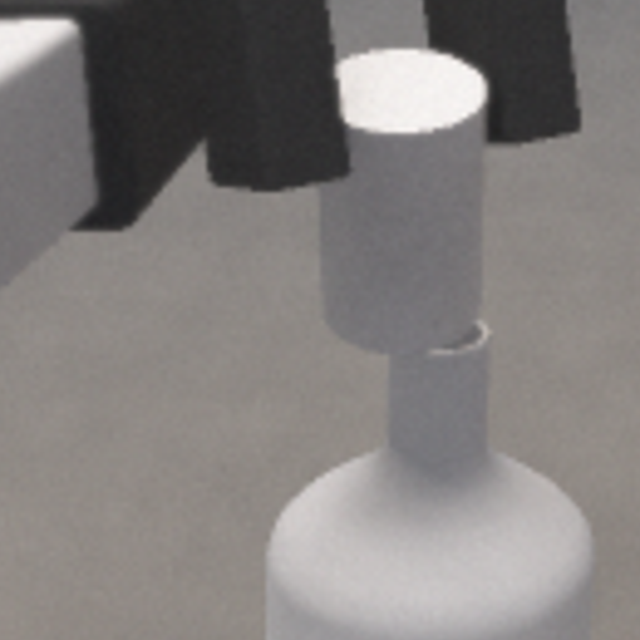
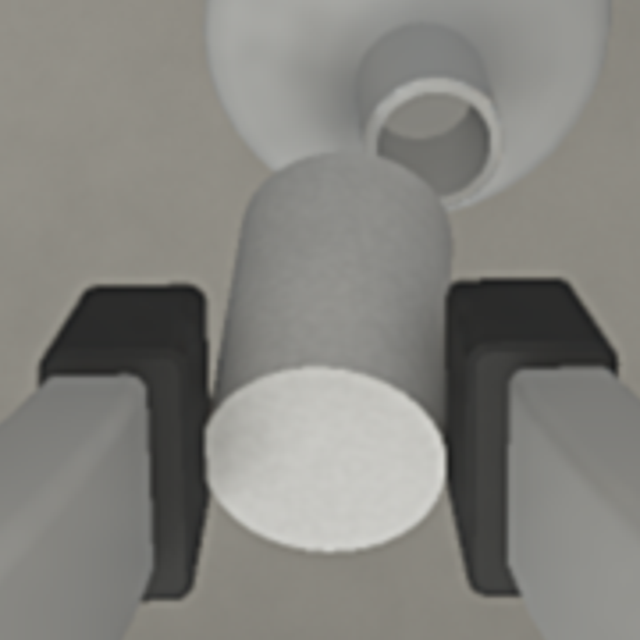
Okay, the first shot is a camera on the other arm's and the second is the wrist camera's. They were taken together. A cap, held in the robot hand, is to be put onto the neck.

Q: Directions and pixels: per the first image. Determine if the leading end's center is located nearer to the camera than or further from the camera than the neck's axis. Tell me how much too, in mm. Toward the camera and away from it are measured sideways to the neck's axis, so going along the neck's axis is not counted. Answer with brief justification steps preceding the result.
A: The first image: leading end at [401, 308], neck at [440, 331]
The second image: leading end at [346, 239], neck at [433, 146]
Let g be the gap along the axis, d the offset away from the first image's camera, and s the offset to the right in the first image
s ≈ -4.0 mm
In the first image it looks 2.3 mm out along the axis: 0.9 g + 0.43 d = 2.3
In the second image it looks 5.3 mm out along the axis: 0.4 g - 0.7 d + 0.6 s = 5.3
Solving: g = 6.1 mm, d = -7.5 mm
Final answer: 7.5 mm nearer

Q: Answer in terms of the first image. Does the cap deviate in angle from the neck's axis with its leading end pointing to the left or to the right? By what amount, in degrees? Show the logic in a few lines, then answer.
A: Leading end at [401, 308]
20 mm back along its center line: [401, 137]
If it were straight, that would be at [406, 120]
The difference has a component of 4.4 px to the left
At about 10.45 px/mm, that's 4.4 / 10.45 = 0.4 mm
Its back end leans asin(0.4 / 20) = 1° that way, so its leading end points to the right
Final answer: 1° right

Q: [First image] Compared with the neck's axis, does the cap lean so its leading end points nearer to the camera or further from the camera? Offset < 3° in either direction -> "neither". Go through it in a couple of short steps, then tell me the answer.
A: If it were straight, the cap would be seen about 65° from end-on
It's seen about 54° from end-on
Its back end leans 65 - 54 = 11° nearer to the camera, so its leading end points further from the camera
Final answer: Further

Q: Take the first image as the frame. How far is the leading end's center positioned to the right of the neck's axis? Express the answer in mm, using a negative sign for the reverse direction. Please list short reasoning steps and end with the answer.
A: Leading end at [401, 308], neck at [440, 331]
Gap along the axis ≈ 6.1 mm
Pushed straight on, it lands at [400, 363]
Its miss has a component of 38.7 px to the left
Scale that way ≈ 9.72 px/mm
Offset = 38.7 / 9.72 = 4.0 mm
Final answer: -4.0
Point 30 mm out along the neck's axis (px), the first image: [449, 60]
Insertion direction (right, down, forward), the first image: [-0.06, 0.95, 0.29]
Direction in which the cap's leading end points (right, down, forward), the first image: [-0.06, 0.88, 0.47]
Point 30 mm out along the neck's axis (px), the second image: [475, 333]
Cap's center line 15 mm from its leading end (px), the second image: [333, 364]
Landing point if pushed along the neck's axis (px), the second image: [342, 205]

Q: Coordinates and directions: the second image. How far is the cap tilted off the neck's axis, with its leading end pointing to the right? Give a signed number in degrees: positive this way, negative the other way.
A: 8
